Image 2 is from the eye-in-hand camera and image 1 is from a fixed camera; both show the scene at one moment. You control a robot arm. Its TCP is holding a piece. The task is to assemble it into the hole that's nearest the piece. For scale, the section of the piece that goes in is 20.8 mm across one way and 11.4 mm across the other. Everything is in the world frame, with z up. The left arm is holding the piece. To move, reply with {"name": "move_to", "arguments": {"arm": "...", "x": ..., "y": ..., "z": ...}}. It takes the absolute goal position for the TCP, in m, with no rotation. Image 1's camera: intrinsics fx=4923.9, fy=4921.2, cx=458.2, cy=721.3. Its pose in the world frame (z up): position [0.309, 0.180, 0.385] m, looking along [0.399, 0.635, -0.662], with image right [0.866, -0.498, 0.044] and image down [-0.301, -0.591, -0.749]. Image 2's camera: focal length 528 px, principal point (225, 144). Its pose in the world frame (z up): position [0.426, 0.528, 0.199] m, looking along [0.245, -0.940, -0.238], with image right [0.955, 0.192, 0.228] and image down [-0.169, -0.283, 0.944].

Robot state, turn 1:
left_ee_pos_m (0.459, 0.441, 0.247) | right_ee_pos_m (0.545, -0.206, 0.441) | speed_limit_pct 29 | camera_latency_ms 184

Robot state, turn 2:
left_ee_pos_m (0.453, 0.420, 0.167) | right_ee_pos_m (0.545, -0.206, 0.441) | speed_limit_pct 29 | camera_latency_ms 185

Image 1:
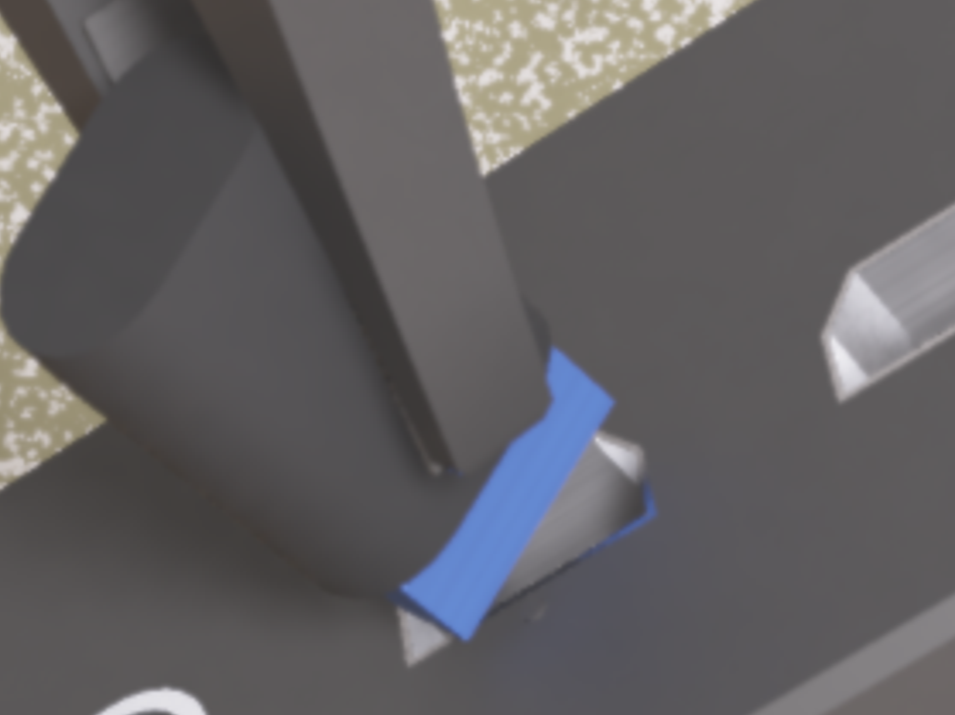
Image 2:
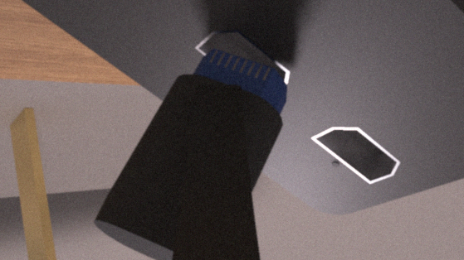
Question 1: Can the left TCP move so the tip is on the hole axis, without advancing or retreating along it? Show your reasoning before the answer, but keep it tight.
Now at (0.453, 0.420, 0.167)
Move by (0.000, -0.001, 0.000)
x: 0.453 + 0.000 = 0.453
y: 0.420 - 0.001 = 0.419
z: 0.167 + 0.000 = 0.167
Answer: {"name": "move_to", "arguments": {"arm": "left", "x": 0.453, "y": 0.419, "z": 0.167}}
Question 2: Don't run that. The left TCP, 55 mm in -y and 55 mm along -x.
{"name": "move_to", "arguments": {"arm": "left", "x": 0.398, "y": 0.365, "z": 0.167}}
